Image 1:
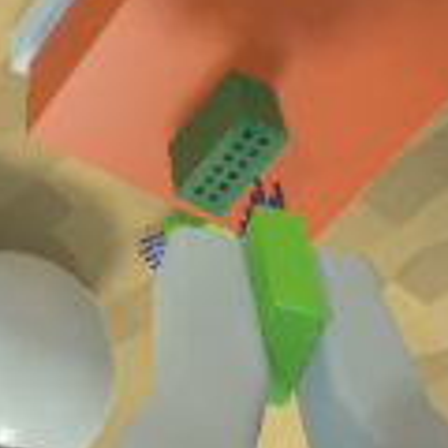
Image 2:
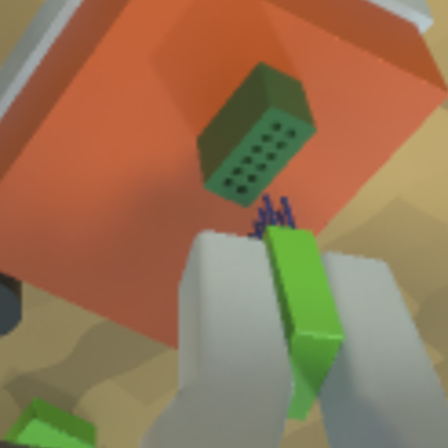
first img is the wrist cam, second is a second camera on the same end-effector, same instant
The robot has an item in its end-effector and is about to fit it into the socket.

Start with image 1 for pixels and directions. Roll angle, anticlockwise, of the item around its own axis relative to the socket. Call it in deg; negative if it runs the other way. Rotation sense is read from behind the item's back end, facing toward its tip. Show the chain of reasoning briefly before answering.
Across its tip, its midline runs from (241, 215) to (267, 220)
Matched to the socket, that would run from (243, 212) to (265, 223)
So it's rolled about 19° anticlockwise
Final answer: +19
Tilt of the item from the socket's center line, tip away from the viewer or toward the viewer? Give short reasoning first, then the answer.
Tip at (254, 217)
20 mm back along its center line: (275, 330)
If it were straight, that would be at (281, 335)
The difference has a component of 5.6 px toward the viewer
At about 5.8 px/mm, that's 5.6 / 5.8 = 1.0 mm
Its back end leans asin(1.0 / 20) = 3° that way, so its tip points away from the viewer
Final answer: away
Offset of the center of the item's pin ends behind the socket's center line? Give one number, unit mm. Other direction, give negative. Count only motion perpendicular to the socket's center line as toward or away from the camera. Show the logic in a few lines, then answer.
Image 1: tip at (254, 217), socket at (230, 167)
Image 2: tip at (262, 229), socket at (258, 159)
Let g be the gap along the axis, d the offset away from image 1's camera, and s the offset to the right in image 1
s ≈ 1.7 mm
In image 1 it looks 7.0 mm out along the axis: 0.67 g + 0.74 d - 0.01 s = 7.0
In image 2 it looks 9.7 mm out along the axis: 0.66 g - 0.75 d = 9.7
Solving: g = 12.6 mm, d = -1.9 mm
Final answer: -1.9
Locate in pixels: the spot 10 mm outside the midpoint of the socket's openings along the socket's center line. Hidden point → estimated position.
(241, 216)
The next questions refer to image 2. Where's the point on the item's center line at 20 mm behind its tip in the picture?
(293, 349)
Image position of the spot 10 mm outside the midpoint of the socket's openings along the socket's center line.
(269, 205)
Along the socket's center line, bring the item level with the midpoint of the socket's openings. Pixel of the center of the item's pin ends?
(249, 170)
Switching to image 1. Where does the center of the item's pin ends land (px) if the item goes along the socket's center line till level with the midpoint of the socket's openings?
(240, 156)
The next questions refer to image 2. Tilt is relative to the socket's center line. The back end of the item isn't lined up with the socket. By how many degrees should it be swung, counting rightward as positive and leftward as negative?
-2°
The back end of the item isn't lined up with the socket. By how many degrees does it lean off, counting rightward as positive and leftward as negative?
+2°
